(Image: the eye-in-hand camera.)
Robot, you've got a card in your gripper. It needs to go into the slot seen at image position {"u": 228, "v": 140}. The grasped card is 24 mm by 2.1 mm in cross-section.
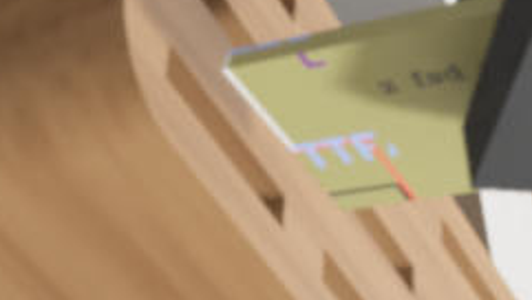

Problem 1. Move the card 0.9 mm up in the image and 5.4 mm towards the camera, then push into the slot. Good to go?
No. That move goes the wrong way. Swing the card's back end 3.5° up in the image and 7.6° away from the camera, pivoting on its leading end. Move the card 0.9 mm up in the image and 5.4 mm away from the camera. Then guide it straight in.
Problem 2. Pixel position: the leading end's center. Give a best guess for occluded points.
(285, 134)
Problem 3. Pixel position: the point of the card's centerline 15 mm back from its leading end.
(433, 108)
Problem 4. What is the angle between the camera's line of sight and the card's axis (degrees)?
62.1°
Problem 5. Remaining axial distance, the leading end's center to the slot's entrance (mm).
7.9 mm
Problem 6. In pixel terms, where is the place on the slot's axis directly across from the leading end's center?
(302, 121)
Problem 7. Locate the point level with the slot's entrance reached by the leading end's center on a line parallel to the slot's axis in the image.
(210, 153)
